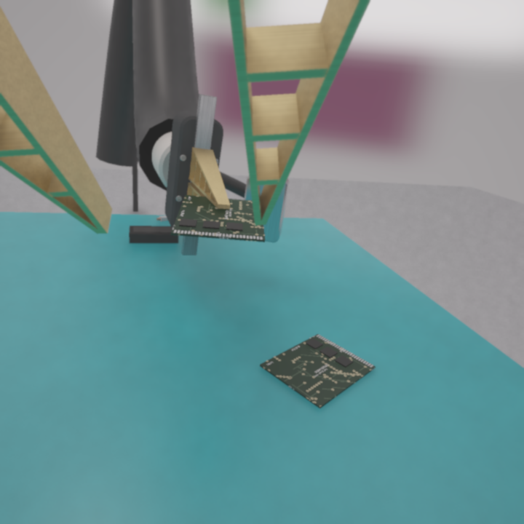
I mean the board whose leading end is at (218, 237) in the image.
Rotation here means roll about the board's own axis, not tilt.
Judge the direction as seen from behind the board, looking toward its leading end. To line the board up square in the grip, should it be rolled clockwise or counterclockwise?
counterclockwise
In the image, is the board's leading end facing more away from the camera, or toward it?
toward
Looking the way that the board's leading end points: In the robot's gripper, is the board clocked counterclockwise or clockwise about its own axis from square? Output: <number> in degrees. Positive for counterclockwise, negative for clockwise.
-4.5
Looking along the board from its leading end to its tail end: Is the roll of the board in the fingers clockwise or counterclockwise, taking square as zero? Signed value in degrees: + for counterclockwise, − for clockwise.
4.5
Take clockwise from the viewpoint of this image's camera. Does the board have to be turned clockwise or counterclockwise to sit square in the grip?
clockwise
